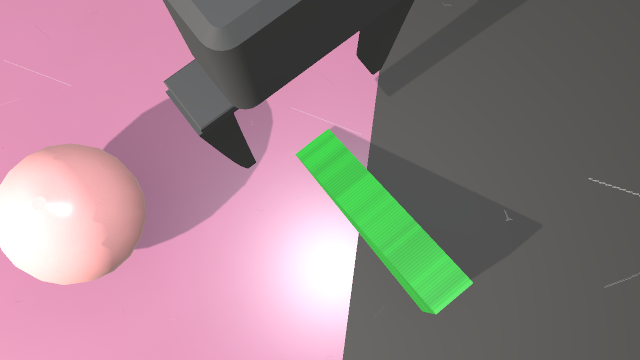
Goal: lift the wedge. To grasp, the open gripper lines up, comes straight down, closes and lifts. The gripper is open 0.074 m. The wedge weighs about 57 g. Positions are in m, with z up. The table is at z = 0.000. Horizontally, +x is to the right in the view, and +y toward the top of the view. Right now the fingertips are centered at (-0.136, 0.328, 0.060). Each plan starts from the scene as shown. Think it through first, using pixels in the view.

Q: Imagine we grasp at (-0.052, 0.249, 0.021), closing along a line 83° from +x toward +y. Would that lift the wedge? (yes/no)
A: Open fingertips: (455, 337) and (466, 201)
Their height above the table: 0.021 m
Way in: clear.
The fingers overlap it by 0.017 m from their tips.
They meet a corner or a slope.
That's too steep for friction to hold.
Answer: no

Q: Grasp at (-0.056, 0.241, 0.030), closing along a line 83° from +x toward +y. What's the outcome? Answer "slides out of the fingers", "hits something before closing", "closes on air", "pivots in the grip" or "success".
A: Open fingertips: (453, 354) and (464, 213)
Their height above the table: 0.030 m
Way in: clear.
The fingers overlap it by 0.009 m from their tips.
They meet a corner or a slope.
That's too steep for friction to hold.
Answer: slides out of the fingers

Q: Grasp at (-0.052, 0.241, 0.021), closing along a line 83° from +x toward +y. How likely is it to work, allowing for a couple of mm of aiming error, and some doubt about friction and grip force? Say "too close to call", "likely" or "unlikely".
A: Open fingertips: (455, 353) and (466, 216)
Their height above the table: 0.021 m
Way in: clear.
The fingers overlap it by 0.018 m from their tips.
They meet a corner or a slope.
That's too steep for friction to hold.
Answer: unlikely

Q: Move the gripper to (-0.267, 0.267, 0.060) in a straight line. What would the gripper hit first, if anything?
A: Path of the gripper's tip: (307, 108) to (36, 227)
Height above the table: 0.060 m to 0.060 m
After 0.066 m, a finger hits the ball at (106, 202).
Answer: The ball

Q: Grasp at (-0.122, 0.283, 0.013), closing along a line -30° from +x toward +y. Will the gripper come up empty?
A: Open fingertips: (277, 176) and (389, 240)
Their height above the table: 0.013 m
Way in: a finger hits the wedge at (393, 251).
Answer: Yes

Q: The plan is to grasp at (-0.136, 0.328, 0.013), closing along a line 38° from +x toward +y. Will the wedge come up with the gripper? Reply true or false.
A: Open fingertips: (258, 171) and (358, 96)
Their height above the table: 0.013 m
Way in: clear.
Between the pads: nothing. They close 0.009 m short of it.
Answer: false

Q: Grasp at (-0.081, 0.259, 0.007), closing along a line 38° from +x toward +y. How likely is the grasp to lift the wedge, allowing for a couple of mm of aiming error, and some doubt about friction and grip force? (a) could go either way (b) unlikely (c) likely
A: Open fingertips: (354, 292) and (453, 212)
Their height above the table: 0.007 m
Way in: clear.
The fingers overlap it by 0.024 m from their tips.
Width at the pads: 0.024 m
Once gripped, the pads press on it head-on.
Weight: about 57 g
Center of mass: (395, 238), 0.010 m horizontally from the middle of where it's gripped
The pads can hold that.
Answer: c

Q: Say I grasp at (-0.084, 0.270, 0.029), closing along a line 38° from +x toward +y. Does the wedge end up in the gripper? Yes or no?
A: Open fingertips: (349, 271) and (455, 186)
Their height above the table: 0.029 m
Way in: clear.
Between the pads: nothing. They close 0.001 m short of it.
Answer: No
